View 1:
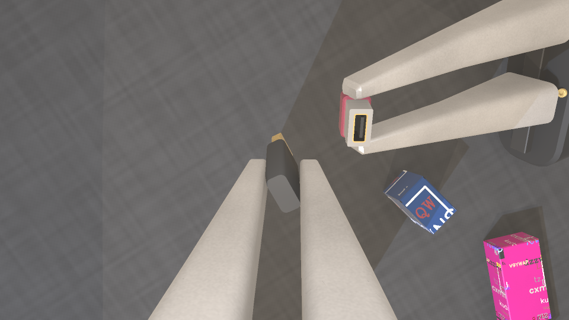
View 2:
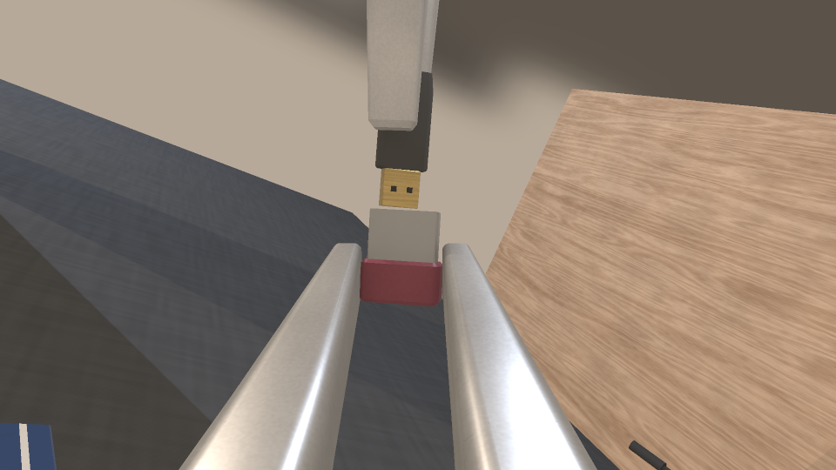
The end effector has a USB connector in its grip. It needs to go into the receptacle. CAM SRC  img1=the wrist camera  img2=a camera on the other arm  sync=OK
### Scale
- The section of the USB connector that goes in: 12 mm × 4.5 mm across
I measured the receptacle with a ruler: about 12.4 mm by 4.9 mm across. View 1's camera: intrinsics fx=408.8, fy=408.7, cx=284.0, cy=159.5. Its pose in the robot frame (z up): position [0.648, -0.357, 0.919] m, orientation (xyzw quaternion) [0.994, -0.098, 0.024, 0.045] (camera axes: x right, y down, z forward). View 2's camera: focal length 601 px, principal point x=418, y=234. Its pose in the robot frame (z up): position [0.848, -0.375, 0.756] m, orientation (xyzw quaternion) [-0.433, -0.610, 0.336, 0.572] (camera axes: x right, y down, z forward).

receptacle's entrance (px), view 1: x=359, y=128
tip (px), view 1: x=282, y=145
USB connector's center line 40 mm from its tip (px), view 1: x=283, y=189
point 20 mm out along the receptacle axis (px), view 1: x=367, y=147
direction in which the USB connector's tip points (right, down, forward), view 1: [-0.01, -0.42, 0.91]
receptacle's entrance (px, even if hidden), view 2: x=406, y=210
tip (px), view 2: x=398, y=207
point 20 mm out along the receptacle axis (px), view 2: x=410, y=135
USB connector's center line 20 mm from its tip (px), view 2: x=403, y=144
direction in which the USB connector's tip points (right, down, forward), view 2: [-0.08, 1.00, 0.04]
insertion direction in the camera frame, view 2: [-0.06, 1.00, 0.00]
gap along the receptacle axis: 2.3 mm
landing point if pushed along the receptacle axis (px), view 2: x=397, y=214
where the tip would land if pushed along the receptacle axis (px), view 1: x=282, y=143
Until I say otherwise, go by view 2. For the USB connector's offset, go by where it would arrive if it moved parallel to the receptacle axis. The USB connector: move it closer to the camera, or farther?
Closer
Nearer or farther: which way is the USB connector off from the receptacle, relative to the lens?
Farther
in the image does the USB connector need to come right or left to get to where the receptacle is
right
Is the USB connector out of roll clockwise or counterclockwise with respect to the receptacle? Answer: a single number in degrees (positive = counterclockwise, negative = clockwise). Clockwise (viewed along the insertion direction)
26.2
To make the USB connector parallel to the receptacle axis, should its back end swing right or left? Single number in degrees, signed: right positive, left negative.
-1.1
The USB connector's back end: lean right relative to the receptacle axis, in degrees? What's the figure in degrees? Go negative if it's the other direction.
1.1
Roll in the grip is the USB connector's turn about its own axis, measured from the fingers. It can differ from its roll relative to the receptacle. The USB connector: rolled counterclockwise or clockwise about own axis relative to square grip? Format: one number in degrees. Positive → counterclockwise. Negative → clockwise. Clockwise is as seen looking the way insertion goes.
26.2
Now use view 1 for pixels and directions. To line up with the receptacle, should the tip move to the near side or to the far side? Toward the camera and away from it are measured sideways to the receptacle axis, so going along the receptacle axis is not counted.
near side
